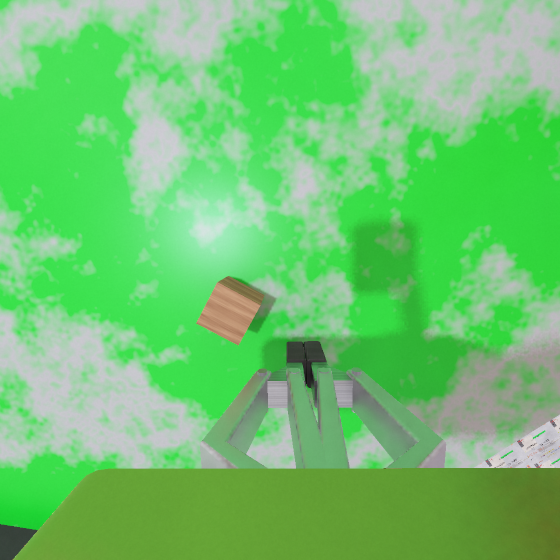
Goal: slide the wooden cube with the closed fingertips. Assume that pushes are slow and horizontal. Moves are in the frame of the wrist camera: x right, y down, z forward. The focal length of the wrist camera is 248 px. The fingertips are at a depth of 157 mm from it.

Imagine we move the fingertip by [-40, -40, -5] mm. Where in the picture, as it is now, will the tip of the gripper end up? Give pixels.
[239, 291]

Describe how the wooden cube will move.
It slides, and turns counterclockwise by about 35° (seen from above).

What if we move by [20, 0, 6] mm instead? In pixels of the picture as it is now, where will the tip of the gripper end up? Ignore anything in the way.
[333, 350]

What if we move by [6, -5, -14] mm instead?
[315, 352]
